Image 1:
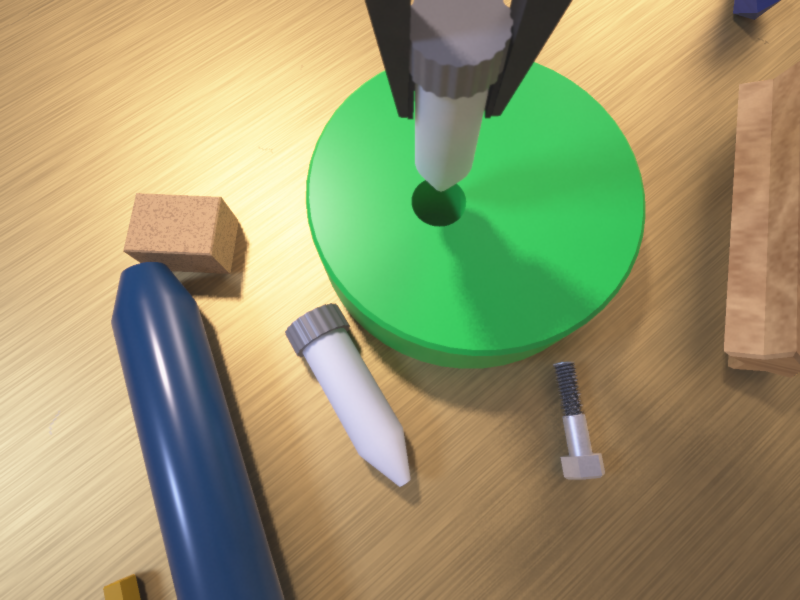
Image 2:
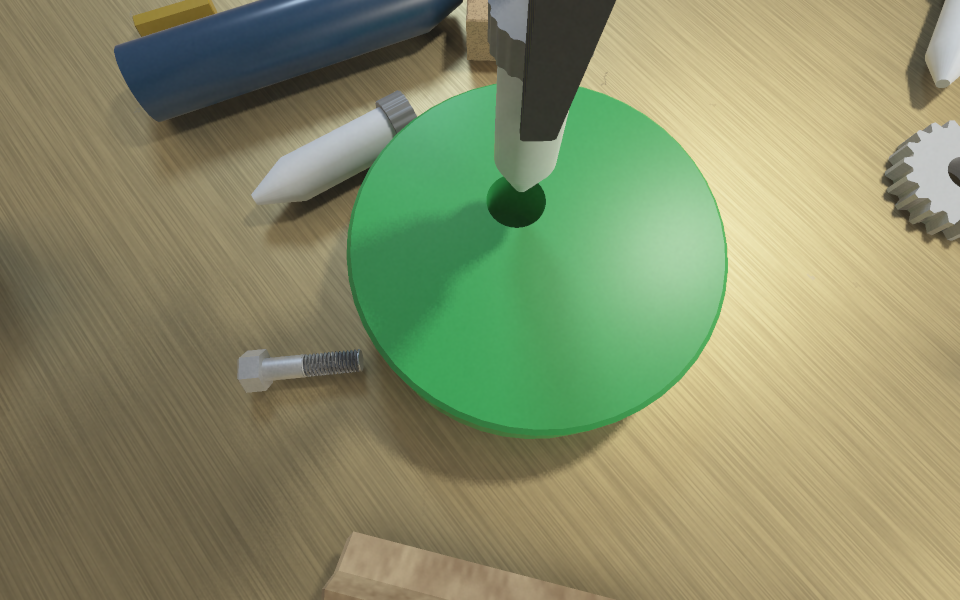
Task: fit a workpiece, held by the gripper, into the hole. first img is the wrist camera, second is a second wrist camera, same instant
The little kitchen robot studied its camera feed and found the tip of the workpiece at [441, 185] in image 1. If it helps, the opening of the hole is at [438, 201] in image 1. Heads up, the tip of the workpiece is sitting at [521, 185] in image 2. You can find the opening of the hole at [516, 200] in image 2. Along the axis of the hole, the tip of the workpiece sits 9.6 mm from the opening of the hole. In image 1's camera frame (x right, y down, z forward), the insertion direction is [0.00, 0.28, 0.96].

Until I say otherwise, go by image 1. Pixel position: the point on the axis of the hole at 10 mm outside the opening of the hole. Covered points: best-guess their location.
[441, 187]
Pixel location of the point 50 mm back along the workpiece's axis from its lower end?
[452, 77]
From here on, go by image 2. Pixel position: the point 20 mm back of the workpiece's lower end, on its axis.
[526, 146]
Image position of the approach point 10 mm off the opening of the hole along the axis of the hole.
[518, 185]
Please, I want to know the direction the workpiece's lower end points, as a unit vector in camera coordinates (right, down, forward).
[0.00, 0.31, 0.95]
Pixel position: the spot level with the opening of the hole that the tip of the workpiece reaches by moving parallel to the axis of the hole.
[519, 200]
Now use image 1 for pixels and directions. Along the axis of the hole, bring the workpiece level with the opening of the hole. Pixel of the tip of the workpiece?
[438, 199]
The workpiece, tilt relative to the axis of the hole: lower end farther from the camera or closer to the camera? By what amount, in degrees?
0°
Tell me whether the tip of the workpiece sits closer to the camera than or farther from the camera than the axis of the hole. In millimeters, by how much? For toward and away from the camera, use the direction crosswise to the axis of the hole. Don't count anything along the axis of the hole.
farther, 1 mm
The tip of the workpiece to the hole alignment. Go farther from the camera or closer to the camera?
closer
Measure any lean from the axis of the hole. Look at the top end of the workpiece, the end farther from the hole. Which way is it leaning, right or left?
Left
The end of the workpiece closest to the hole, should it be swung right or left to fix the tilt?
It should be swung left.
